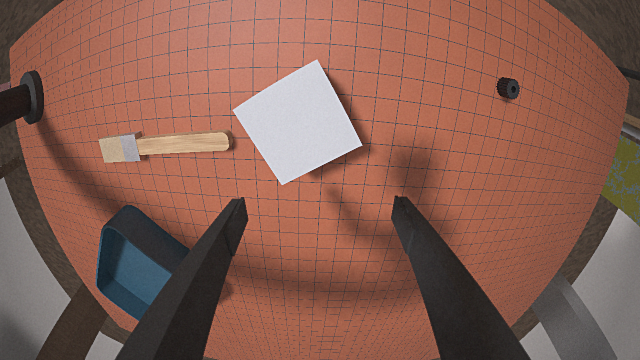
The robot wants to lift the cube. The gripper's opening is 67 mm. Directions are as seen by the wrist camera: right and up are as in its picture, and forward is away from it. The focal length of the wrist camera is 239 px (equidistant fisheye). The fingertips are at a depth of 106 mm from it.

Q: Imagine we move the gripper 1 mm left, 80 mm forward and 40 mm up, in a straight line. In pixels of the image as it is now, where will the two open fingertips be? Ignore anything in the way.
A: [276, 146] and [361, 145]

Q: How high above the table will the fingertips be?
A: 36 mm

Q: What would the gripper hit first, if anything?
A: The cube
